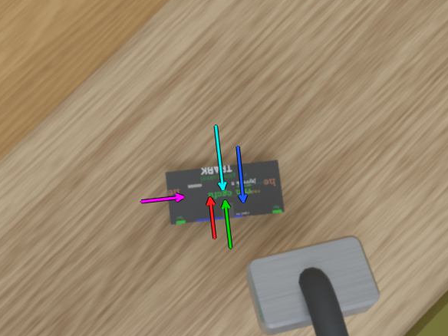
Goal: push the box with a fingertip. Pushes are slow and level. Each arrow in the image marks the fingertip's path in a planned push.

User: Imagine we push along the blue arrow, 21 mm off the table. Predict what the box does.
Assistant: It slides, and turns clockwise by about 35° (seen from above).
